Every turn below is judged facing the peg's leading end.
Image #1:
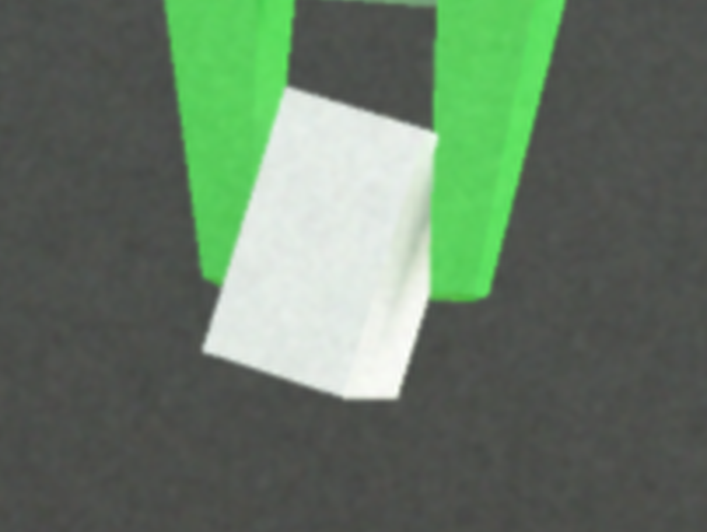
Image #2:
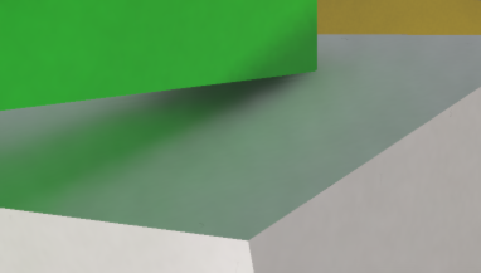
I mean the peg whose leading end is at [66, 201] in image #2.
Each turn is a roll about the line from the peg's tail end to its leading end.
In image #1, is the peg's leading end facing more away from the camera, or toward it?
toward
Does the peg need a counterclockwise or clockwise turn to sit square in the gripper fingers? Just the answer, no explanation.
counterclockwise
